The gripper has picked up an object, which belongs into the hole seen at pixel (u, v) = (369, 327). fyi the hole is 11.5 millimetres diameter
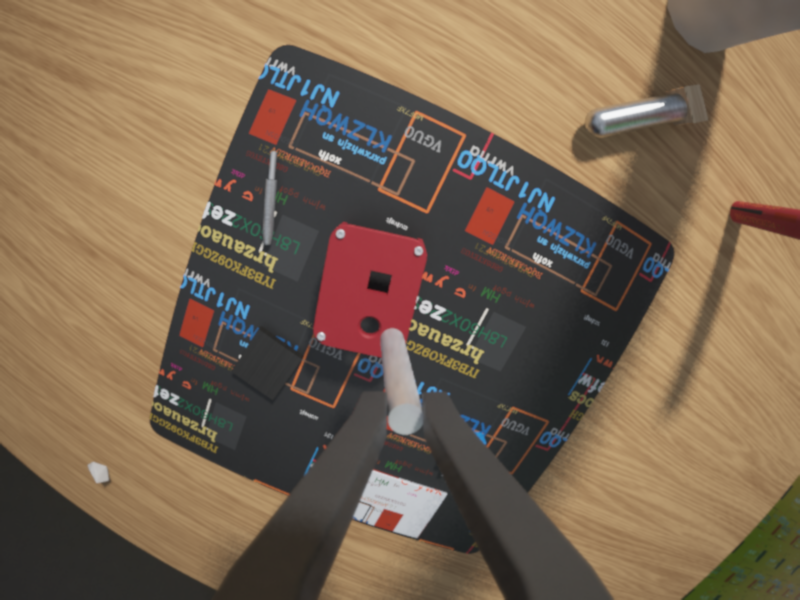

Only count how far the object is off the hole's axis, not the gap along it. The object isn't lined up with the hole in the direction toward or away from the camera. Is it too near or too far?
Too near
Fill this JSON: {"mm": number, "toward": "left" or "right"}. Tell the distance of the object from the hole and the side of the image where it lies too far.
{"mm": 12.3, "toward": "right"}
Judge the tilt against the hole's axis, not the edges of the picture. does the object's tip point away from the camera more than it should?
yes
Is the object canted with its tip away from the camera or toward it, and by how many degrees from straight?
Tip away from the camera, 3°
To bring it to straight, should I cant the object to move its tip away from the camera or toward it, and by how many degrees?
Tip toward the camera, 3°
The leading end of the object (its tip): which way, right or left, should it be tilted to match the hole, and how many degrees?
Right, 4°
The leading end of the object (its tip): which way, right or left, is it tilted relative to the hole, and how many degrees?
Left, 4°
